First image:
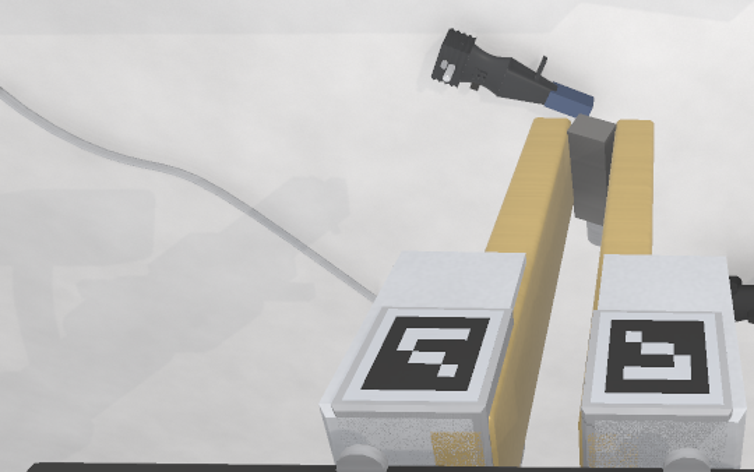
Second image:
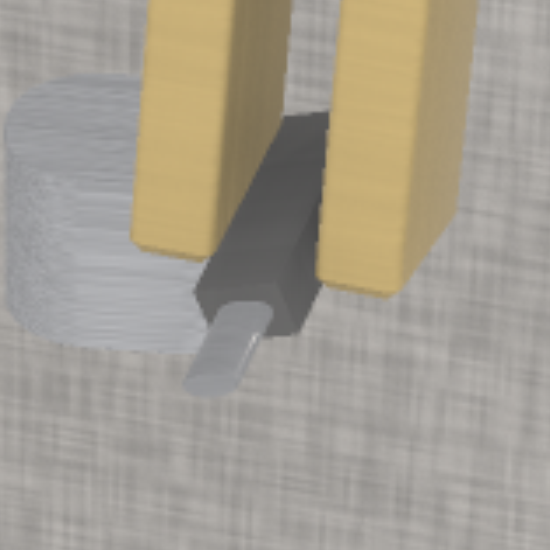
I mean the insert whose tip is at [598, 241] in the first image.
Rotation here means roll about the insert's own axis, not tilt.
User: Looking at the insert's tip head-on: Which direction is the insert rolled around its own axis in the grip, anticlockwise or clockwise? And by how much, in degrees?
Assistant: 21° anticlockwise
